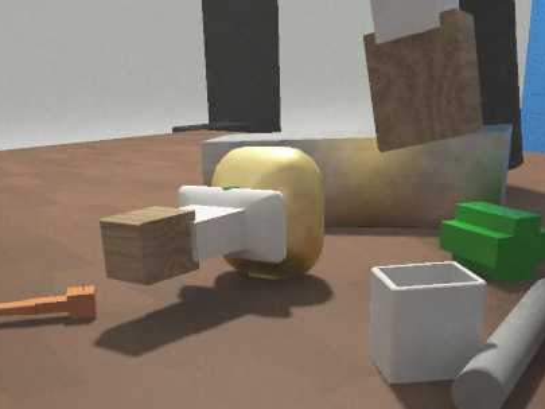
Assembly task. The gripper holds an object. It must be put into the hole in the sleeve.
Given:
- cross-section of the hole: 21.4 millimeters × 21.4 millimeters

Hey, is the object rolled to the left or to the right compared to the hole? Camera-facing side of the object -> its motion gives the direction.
left
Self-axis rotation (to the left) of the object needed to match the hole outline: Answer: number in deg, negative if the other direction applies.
-30
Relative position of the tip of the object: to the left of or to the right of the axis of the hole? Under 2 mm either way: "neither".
neither
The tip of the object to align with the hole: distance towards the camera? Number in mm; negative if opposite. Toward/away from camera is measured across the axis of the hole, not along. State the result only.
-4.3
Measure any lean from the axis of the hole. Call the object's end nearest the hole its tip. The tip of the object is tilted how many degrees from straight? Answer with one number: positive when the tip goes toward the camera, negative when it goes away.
+5°
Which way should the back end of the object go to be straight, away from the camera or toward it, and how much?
Toward the camera, 5 degrees.
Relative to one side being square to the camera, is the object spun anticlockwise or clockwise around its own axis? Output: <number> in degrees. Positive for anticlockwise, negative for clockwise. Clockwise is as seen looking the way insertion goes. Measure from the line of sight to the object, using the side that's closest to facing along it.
-13
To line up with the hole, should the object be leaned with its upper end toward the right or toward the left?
Its upper end should be leaned toward the right.
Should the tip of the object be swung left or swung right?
It should be swung left.
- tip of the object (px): (431, 141)
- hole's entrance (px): (426, 274)
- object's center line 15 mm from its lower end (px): (424, 77)
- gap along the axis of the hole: 34.8 mm
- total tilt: 11°
